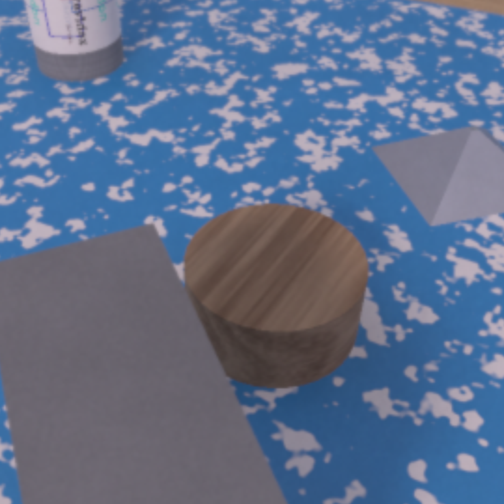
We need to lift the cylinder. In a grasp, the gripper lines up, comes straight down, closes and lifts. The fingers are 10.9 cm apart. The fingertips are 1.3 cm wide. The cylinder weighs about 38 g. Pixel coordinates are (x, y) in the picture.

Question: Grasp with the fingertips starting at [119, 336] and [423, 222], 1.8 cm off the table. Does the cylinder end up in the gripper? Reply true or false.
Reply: true
